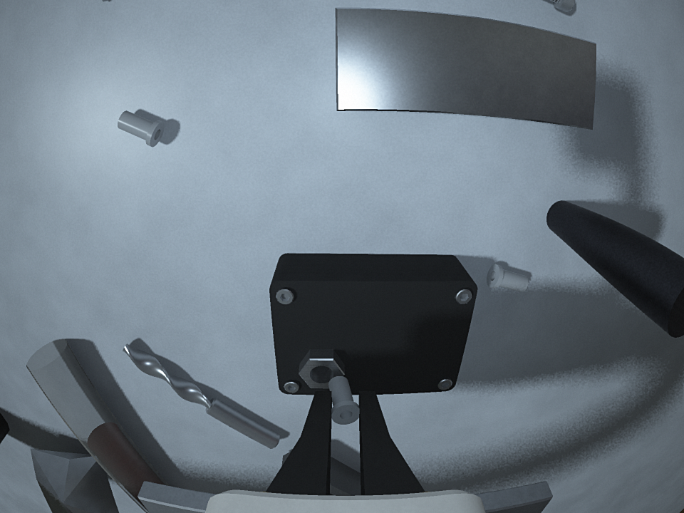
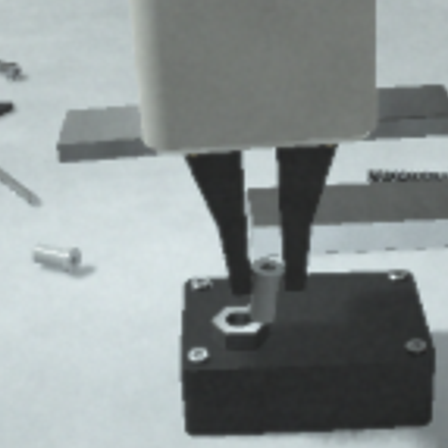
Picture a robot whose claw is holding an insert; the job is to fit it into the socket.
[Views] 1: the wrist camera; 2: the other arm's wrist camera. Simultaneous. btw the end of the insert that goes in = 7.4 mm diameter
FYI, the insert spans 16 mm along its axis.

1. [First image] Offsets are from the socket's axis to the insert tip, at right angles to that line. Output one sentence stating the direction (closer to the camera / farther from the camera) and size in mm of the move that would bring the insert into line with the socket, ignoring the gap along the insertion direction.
Move it 2.5 mm closer to the camera.
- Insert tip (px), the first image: (338, 383)
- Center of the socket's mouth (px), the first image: (321, 374)
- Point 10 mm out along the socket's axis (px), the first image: (321, 393)
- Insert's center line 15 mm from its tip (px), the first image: (345, 412)
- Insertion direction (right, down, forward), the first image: [-0.03, -0.40, 0.92]
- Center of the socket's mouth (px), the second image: (240, 319)
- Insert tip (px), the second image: (261, 317)
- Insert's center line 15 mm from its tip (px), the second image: (267, 271)
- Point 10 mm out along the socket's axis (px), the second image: (238, 289)
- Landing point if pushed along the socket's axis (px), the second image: (261, 322)
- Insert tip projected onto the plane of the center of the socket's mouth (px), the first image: (338, 380)
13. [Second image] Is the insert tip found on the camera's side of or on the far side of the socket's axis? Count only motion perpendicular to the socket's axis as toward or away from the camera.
Camera's side
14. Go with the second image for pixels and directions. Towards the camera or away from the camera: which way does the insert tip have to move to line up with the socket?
Away
